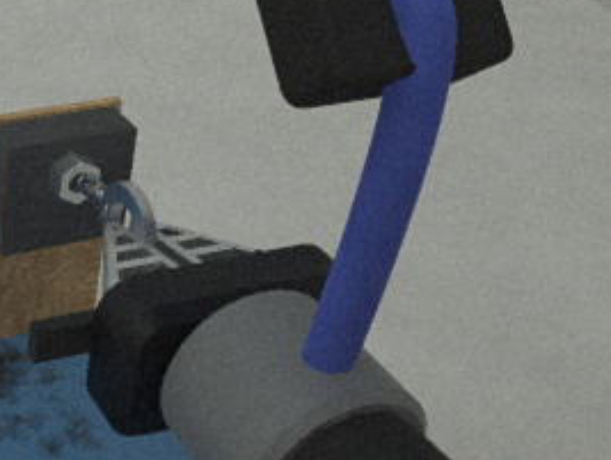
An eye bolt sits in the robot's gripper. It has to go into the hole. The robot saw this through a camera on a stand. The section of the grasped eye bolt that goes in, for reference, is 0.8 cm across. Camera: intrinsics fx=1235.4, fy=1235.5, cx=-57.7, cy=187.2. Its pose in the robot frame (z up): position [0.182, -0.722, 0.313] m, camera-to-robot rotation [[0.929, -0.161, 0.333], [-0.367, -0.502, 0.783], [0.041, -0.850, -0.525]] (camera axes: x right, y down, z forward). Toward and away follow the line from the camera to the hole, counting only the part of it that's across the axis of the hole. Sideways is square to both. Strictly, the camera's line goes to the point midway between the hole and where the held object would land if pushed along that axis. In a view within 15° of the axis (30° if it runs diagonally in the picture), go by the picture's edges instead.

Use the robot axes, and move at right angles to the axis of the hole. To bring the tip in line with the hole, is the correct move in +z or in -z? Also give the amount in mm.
4.5 mm -z
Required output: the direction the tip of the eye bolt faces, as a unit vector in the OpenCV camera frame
[-0.37, -0.50, 0.78]
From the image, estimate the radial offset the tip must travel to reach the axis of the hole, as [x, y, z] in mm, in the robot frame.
[0.8, 0.0, -4.5]
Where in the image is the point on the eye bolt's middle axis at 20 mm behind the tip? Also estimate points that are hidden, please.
x=112, y=210
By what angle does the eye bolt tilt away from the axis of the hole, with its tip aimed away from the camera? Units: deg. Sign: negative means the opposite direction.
0
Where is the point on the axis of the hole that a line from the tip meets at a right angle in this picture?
x=87, y=192
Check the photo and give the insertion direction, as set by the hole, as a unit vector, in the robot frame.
[0.00, 1.00, 0.00]
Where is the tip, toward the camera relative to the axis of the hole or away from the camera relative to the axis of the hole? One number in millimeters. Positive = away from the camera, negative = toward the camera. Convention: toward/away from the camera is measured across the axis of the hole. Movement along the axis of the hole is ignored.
-3.9
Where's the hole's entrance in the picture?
x=80, y=184
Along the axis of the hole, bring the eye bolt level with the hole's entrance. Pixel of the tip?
x=79, y=174
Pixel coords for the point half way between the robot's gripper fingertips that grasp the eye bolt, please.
x=122, y=224
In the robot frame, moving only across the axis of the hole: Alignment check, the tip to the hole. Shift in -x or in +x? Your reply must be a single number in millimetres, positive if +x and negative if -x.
0.8
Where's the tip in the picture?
x=86, y=182
